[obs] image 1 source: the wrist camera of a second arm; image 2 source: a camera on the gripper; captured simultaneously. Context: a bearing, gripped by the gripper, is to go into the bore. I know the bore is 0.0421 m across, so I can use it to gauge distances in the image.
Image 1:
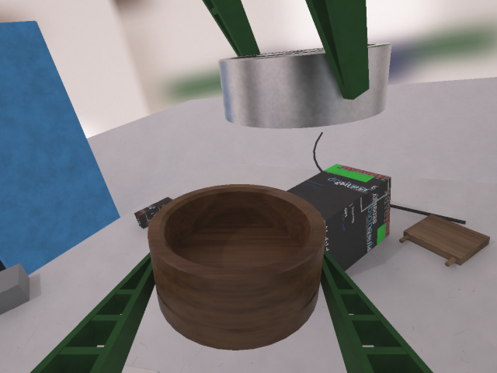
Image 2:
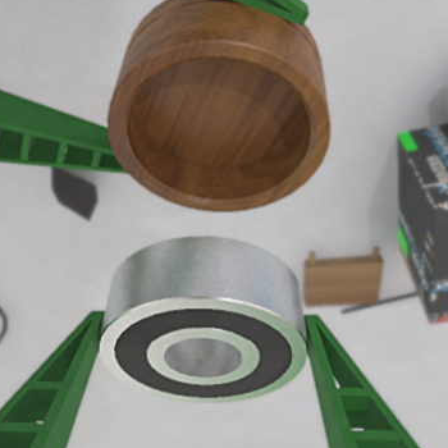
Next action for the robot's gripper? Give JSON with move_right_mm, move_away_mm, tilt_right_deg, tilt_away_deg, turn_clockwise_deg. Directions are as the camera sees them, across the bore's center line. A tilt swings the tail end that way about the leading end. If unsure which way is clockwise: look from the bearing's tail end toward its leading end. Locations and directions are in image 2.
{"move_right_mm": 0.2, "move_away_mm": -18.3, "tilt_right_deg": -2, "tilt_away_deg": 5, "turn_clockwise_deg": 0}
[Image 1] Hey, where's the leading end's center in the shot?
[301, 108]
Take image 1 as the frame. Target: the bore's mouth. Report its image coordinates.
[237, 218]
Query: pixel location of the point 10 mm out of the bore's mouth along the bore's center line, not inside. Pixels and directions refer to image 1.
[237, 187]
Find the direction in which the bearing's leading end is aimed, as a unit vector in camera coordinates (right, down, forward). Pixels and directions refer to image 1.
[0.09, 0.91, 0.41]
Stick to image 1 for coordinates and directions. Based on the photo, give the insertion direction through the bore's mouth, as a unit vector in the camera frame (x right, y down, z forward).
[0.00, 0.91, 0.41]
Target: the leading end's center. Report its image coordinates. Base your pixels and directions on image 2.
[205, 299]
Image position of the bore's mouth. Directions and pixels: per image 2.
[217, 142]
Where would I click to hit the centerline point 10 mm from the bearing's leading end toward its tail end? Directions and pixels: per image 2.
[203, 340]
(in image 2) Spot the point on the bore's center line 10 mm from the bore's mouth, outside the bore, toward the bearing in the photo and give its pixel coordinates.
[215, 173]
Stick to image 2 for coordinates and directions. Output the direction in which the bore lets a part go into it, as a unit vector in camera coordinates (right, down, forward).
[0.06, -0.77, 0.64]
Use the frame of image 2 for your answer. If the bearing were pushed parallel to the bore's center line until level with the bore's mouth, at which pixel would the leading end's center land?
[213, 195]
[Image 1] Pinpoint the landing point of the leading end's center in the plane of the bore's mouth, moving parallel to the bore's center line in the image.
[294, 208]
